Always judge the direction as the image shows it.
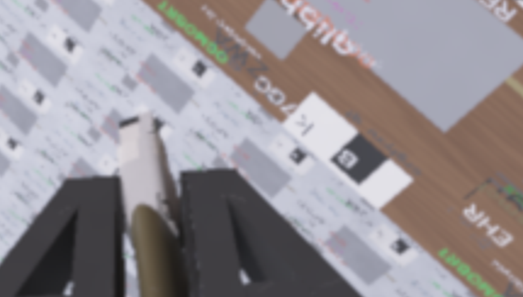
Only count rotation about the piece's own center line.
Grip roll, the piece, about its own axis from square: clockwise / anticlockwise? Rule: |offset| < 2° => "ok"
Anticlockwise
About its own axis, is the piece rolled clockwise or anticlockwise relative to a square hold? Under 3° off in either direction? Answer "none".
Anticlockwise
